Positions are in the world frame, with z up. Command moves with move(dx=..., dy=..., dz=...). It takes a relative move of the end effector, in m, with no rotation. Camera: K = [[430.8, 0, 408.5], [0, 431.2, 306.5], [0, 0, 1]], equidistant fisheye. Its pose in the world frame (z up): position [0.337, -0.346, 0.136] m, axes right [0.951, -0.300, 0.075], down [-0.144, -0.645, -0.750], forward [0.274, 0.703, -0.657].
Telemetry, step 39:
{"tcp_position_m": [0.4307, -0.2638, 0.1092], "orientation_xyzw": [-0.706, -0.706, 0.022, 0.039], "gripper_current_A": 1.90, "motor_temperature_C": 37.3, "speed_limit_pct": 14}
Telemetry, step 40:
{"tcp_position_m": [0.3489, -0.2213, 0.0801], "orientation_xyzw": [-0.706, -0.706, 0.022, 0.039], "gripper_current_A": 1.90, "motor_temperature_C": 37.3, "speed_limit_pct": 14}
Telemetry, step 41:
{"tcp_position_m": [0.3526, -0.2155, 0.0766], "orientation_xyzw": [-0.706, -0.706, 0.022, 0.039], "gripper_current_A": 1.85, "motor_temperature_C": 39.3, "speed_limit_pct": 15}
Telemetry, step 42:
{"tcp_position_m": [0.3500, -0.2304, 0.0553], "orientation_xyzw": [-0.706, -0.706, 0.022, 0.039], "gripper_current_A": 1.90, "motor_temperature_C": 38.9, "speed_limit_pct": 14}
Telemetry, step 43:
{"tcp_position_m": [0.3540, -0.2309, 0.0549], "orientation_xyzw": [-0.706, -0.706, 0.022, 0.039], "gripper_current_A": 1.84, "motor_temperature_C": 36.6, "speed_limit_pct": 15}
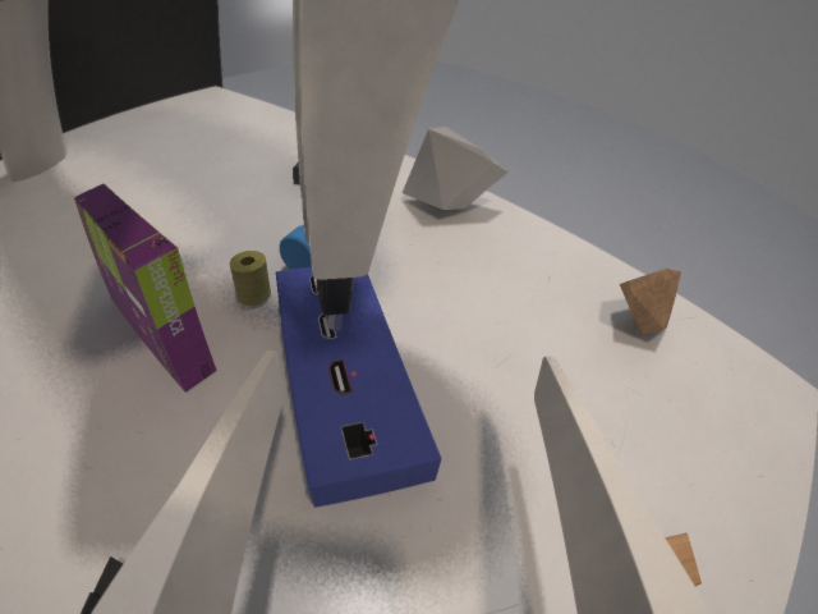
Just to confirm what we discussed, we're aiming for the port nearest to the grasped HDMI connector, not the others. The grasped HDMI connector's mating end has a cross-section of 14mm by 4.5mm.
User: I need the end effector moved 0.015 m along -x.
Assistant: move(dx=-0.0150, dy=0.0000, dz=0.0000)
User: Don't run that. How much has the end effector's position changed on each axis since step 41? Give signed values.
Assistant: [0.0014, -0.0154, -0.0217]
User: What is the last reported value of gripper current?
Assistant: 1.84 A
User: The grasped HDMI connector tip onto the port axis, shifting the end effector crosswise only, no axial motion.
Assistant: move(dx=-0.0011, dy=0.0081, dz=0.0000)
